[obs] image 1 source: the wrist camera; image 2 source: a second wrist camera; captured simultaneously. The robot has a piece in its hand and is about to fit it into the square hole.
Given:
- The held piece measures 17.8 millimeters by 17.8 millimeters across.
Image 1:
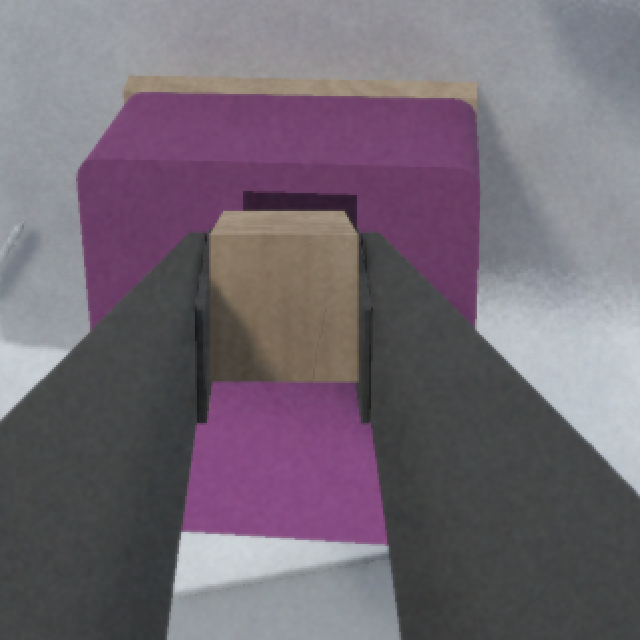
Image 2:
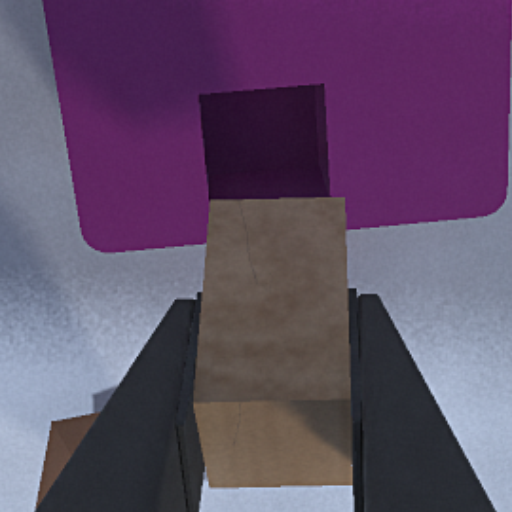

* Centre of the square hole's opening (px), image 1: (300, 244)
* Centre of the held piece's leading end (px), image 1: (283, 271)
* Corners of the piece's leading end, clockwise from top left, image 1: (223, 211), (343, 211), (343, 331), (223, 331)
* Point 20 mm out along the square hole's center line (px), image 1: (285, 304)
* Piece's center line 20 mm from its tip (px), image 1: (283, 291)
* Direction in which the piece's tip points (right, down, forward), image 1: [0.00, -0.01, 1.00]
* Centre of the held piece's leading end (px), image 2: (281, 246)
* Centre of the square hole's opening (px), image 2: (266, 149)
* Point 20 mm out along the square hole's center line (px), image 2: (277, 199)
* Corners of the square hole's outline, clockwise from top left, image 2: (197, 94), (324, 83), (330, 200), (210, 212)
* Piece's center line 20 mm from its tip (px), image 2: (278, 359)
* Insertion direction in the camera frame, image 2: [-0.12, -0.46, 0.88]
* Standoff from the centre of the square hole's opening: 21.4 mm
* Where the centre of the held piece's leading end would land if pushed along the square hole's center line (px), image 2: (269, 188)
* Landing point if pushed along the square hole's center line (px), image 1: (299, 209)
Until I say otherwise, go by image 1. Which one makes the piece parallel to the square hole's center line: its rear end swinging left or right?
Left
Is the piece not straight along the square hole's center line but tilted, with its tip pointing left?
Yes
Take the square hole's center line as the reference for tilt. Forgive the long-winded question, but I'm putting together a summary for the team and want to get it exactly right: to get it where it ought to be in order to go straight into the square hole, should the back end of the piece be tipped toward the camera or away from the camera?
Away
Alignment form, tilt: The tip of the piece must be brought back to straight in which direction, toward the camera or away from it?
The tip must be brought back 22° toward the camera.
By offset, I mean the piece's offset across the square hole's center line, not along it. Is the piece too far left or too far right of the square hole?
left
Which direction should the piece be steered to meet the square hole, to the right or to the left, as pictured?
It should be steered to the right.
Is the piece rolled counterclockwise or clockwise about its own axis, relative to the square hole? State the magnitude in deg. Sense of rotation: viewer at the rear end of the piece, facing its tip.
0 degrees
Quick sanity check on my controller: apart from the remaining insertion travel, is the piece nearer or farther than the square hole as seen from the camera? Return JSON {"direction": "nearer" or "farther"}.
{"direction": "nearer"}
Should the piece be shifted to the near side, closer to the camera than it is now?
No
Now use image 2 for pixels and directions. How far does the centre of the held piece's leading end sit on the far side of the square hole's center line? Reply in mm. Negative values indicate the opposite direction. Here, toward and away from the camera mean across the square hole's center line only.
6.4
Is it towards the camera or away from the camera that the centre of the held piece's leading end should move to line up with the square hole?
Towards
